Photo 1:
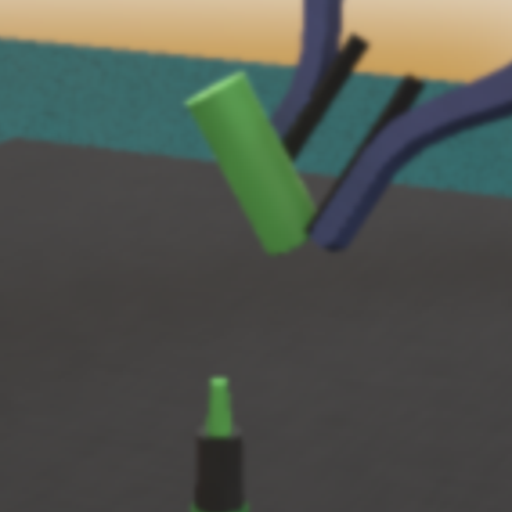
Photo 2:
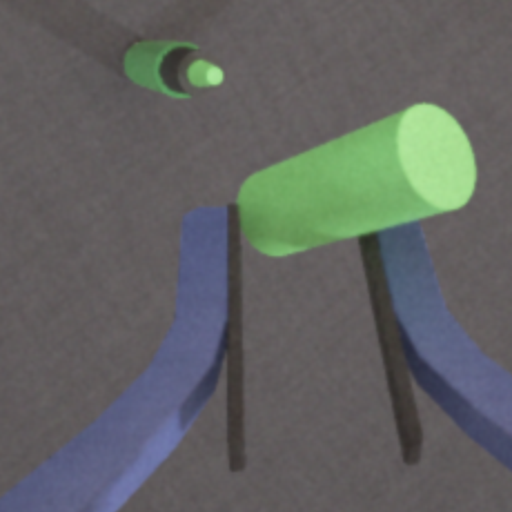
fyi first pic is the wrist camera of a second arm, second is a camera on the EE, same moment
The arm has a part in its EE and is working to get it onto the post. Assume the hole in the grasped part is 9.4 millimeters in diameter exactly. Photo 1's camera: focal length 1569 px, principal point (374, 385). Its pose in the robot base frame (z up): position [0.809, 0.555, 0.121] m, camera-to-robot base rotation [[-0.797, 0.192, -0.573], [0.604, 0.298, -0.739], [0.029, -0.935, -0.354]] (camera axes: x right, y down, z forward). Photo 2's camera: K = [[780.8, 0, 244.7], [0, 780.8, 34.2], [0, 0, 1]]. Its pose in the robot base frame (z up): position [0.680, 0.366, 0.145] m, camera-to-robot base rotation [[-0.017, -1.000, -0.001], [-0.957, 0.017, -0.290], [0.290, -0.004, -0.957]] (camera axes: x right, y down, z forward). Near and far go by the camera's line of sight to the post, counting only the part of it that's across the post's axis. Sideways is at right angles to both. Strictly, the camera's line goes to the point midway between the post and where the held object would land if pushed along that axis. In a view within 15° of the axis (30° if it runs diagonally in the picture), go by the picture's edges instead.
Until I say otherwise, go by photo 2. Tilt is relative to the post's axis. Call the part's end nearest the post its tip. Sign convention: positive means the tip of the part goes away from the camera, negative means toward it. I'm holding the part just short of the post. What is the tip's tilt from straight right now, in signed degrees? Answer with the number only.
-9
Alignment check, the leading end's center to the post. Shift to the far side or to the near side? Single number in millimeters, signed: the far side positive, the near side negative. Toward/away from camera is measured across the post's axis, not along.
-8.7
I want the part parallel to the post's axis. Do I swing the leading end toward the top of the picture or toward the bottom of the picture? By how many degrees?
up, 28°
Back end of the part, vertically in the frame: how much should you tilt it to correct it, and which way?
28°, down
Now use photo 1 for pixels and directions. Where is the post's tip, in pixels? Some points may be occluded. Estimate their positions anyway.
(219, 381)
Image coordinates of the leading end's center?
(296, 240)
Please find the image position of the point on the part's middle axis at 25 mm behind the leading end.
(228, 114)
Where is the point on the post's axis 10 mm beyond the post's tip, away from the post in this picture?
(218, 327)
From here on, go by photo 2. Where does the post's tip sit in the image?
(214, 76)
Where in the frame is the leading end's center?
(271, 213)
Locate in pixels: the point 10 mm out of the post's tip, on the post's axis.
(231, 79)
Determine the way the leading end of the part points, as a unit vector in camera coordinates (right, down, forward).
[-0.55, 0.37, 0.75]
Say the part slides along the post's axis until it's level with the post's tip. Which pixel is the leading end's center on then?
(225, 182)
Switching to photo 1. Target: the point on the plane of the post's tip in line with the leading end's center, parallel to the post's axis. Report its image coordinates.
(295, 360)
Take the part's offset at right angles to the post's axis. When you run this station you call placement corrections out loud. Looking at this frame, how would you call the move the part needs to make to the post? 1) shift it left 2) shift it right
1
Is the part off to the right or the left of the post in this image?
The right
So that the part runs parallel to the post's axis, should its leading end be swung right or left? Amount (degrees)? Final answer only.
left, 29°
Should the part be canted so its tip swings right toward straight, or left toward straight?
Left
